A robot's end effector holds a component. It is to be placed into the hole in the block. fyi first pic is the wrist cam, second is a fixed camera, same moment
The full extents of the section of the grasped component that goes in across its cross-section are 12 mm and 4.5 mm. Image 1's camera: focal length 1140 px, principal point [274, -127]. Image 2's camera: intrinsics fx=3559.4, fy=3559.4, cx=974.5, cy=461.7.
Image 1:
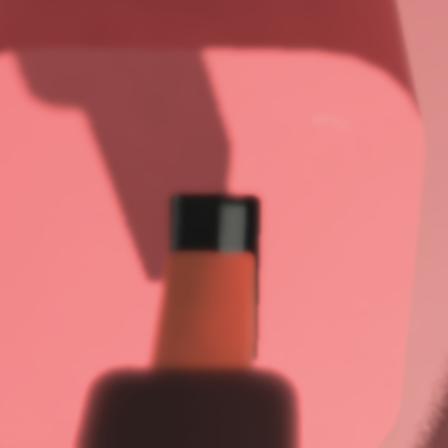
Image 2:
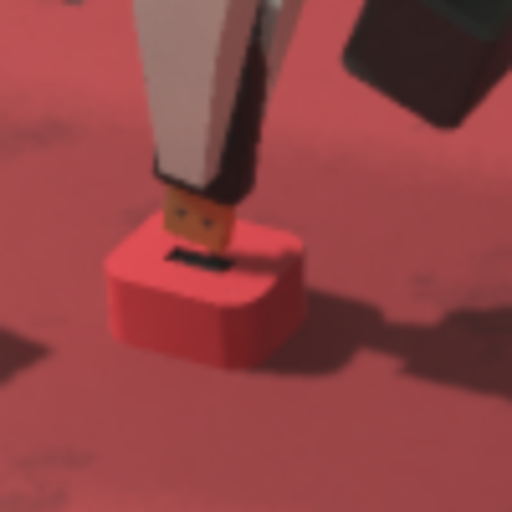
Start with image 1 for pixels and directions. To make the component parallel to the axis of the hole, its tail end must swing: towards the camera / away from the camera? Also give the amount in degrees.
10° away

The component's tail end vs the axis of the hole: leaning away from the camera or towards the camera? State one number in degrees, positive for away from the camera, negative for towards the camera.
-10

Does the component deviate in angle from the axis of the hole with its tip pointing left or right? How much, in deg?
1° right

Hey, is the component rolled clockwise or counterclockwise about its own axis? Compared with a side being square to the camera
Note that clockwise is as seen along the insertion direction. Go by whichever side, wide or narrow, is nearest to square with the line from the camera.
Counterclockwise
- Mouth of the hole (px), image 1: [214, 281]
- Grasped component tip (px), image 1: [210, 350]
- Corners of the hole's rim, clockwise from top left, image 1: [168, 191], [262, 193], [257, 364], [170, 362]
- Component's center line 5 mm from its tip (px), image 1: [205, 415]
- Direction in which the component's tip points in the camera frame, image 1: [0.00, -0.24, 0.97]
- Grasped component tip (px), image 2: [197, 237]
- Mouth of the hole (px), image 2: [199, 260]
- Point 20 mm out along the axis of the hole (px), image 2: [192, 165]
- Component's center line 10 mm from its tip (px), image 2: [202, 192]
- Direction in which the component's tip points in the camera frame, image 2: [-0.22, 0.76, 0.61]
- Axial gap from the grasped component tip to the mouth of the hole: 4.9 mm
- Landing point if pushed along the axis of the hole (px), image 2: [199, 260]
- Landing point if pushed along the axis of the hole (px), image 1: [214, 283]

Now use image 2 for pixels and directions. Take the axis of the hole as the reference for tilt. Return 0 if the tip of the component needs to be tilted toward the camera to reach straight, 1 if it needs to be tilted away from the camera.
0

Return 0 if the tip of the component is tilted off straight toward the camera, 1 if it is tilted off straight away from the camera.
1
